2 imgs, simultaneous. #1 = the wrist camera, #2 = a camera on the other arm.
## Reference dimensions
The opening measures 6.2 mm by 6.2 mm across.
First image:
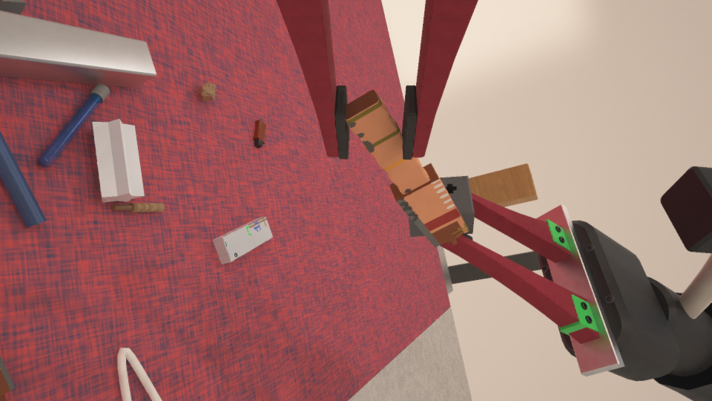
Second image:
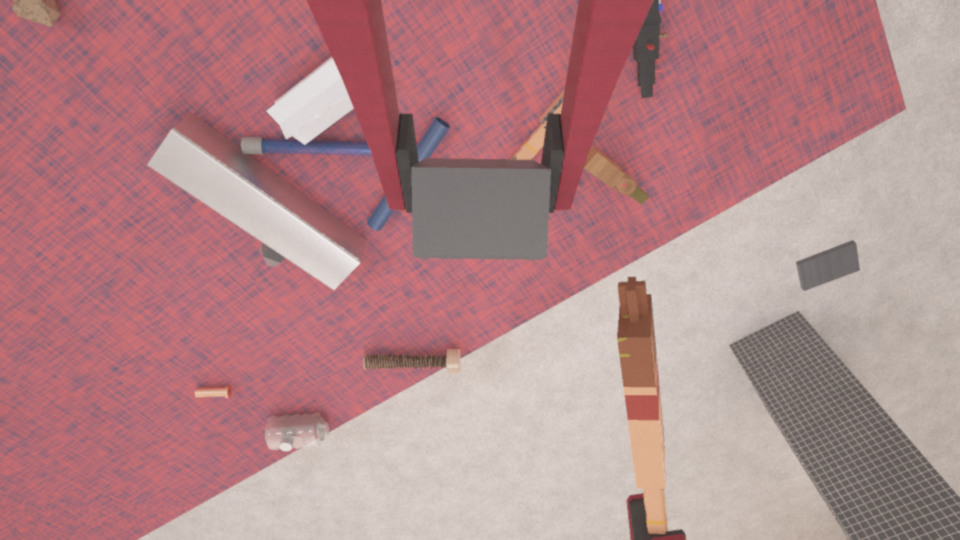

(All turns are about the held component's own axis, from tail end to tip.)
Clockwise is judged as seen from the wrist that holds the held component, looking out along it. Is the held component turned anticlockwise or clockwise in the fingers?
Anticlockwise

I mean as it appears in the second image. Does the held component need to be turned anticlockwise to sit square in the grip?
Yes

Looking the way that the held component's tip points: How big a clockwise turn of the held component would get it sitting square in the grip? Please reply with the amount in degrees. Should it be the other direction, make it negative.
+20

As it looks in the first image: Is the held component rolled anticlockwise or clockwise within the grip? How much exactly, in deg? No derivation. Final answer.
20 degrees anticlockwise
